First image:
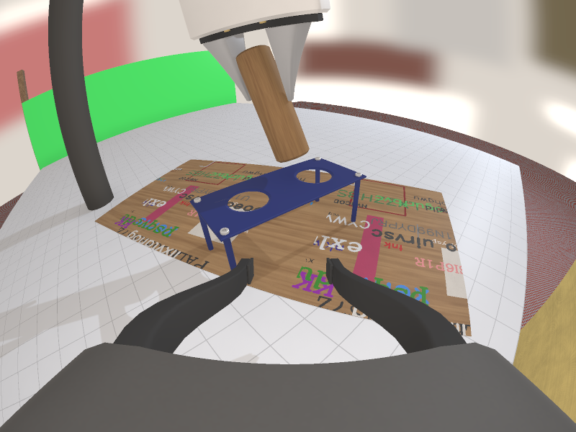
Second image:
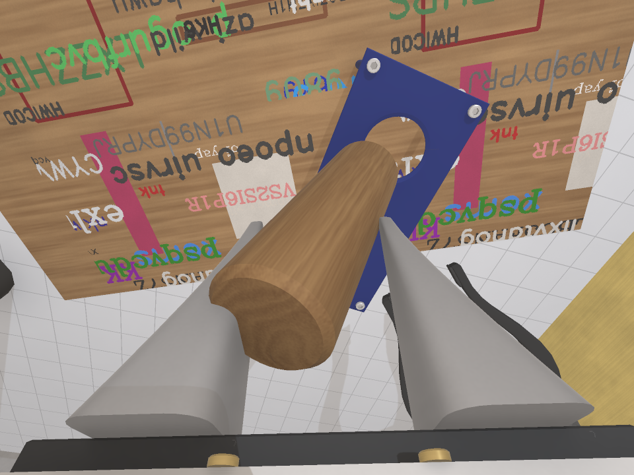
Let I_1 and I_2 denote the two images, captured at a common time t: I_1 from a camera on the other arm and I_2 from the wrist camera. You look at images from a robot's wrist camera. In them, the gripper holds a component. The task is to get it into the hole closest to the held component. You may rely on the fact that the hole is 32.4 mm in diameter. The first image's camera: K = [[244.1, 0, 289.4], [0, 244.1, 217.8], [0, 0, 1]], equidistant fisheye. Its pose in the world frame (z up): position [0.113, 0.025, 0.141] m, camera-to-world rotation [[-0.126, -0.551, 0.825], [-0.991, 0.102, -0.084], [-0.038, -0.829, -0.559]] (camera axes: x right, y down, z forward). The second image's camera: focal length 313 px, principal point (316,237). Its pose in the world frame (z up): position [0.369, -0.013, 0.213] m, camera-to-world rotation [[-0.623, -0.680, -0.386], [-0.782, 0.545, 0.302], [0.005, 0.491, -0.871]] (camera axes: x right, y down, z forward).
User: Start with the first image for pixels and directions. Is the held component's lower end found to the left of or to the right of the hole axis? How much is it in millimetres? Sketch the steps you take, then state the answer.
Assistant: Tip at (293,156), hole at (314,174)
Gap along the axis ≈ 16.9 mm
Pushed straight in, it lands at (294,173)
Its miss has a component of 19.8 px to the left
Scale that way ≈ 1.1 px/mm
Offset = 19.8 / 1.1 = 18.0 mm
Final answer: Left, 18.0 mm

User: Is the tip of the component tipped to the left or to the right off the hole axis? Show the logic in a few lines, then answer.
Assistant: Tip at (293,156)
50 mm back along its center line: (273,104)
If it were straight, that would be at (291,100)
The difference has a component of 19.3 px to the left
At about 1.19 px/mm, that's 19.3 / 1.19 = 16.2 mm
Its back end leans asin(16.2 / 50) = 19° that way, so its tip points to the right
Final answer: Right

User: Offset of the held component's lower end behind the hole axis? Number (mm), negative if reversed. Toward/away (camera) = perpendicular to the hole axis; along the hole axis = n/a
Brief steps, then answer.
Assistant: The first image: tip at (293,156), hole at (314,174)
The second image: tip at (364,172), hole at (394,150)
Let g be the gap along the axis, d the offset away from the first image's camera, and s the offset to the right in the first image
s ≈ -18.1 mm
In the first image it looks 16.1 mm out along the axis: 0.92 g + 0.4 d + 0.02 s = 16.1
In the second image it looks -1.5 mm out along the axis: 0.33 g - 0.9 d + 0.28 s = -1.5
Solving: g = 16.9 mm, d = 2.2 mm
Final answer: 2.2

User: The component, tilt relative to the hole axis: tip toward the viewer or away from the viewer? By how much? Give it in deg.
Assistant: Toward, 8°
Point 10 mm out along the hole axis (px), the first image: (314,164)
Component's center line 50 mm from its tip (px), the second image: (333,220)
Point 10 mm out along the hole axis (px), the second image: (398,155)
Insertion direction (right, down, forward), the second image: [-0.01, -0.49, 0.87]
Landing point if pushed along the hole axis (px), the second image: (360,162)
